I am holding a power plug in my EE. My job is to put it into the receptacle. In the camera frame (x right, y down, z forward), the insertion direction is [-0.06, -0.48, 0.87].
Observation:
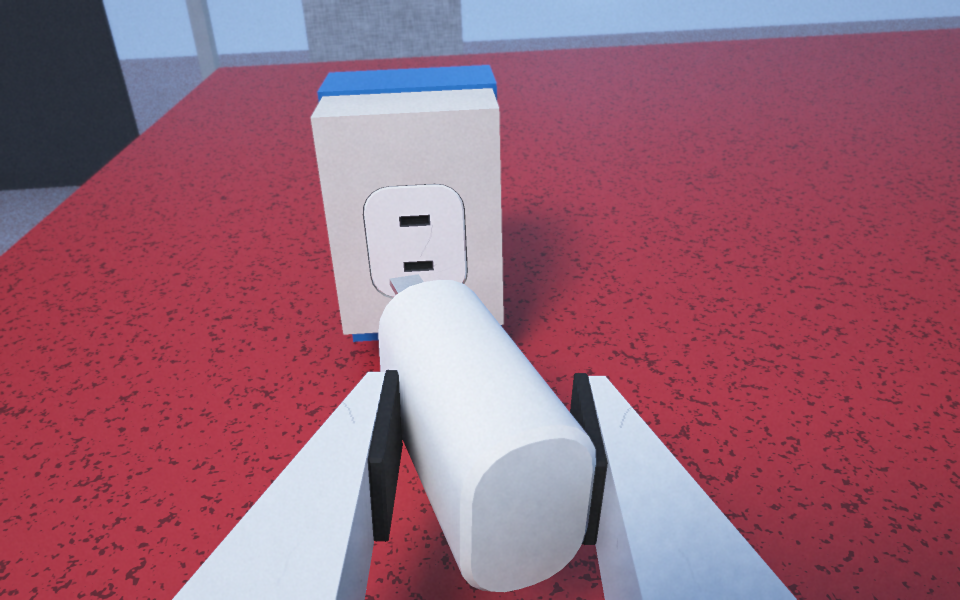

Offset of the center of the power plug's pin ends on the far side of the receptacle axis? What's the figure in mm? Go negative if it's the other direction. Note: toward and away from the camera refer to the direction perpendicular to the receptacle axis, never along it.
-0.5
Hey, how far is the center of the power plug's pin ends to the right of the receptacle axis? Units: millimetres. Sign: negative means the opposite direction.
-2.1
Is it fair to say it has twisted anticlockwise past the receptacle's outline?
No
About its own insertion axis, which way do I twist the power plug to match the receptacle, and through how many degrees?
Counterclockwise, through 3 degrees.
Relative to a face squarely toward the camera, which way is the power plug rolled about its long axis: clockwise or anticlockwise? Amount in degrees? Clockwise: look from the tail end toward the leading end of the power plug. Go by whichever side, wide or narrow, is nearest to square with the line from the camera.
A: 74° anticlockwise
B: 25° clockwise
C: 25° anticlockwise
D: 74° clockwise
B
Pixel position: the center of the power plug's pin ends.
(404, 305)
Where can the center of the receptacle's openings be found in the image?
(416, 244)
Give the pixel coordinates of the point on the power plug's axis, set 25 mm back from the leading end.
(441, 367)
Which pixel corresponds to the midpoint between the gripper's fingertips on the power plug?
(485, 409)
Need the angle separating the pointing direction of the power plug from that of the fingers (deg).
21
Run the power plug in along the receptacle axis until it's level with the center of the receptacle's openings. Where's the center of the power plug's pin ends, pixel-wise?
(408, 241)
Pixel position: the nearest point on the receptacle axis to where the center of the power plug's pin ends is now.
(414, 307)
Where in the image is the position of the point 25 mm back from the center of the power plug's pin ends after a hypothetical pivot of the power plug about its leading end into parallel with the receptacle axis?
(400, 372)
